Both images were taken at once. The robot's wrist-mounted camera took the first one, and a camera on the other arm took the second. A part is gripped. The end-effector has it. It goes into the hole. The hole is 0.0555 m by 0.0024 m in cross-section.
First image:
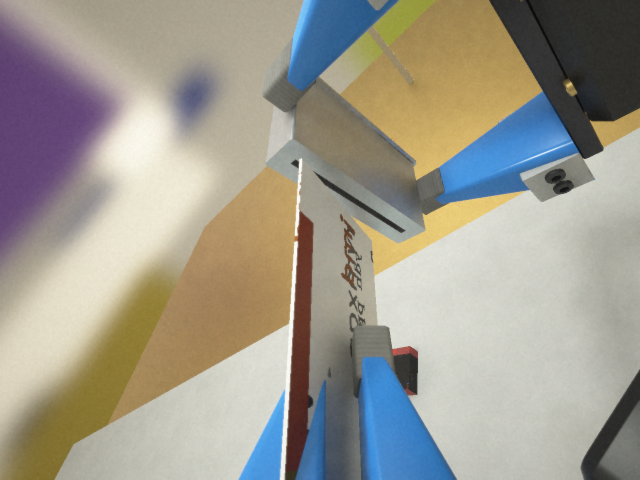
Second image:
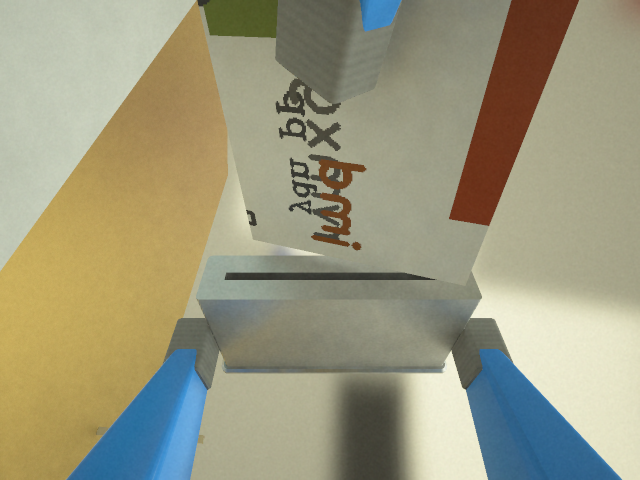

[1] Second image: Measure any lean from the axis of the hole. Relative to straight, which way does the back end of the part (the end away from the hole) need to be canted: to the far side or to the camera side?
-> Camera side
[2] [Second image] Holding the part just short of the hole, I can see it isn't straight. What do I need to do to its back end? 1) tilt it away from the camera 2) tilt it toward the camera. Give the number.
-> 2
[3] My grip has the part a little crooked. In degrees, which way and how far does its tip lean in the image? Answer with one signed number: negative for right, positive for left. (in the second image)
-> -2.4°
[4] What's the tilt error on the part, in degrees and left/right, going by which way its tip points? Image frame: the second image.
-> 2.4° right
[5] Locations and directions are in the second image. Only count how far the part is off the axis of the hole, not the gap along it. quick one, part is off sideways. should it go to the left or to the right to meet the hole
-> to the left
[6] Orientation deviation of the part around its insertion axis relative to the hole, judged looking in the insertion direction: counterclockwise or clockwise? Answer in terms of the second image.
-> clockwise
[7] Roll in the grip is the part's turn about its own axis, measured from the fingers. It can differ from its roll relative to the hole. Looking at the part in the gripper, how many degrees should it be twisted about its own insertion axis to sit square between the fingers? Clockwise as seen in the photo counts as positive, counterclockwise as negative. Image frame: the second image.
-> 28.2°
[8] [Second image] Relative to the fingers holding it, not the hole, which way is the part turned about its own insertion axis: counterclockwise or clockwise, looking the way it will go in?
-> Counterclockwise
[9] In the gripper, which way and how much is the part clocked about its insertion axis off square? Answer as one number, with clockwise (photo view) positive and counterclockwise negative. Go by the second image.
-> -28.2°
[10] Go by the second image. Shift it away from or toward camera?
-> Toward
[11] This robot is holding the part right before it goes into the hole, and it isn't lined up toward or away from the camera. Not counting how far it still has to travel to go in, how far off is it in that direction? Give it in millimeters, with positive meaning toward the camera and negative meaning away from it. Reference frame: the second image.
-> -3.9 mm
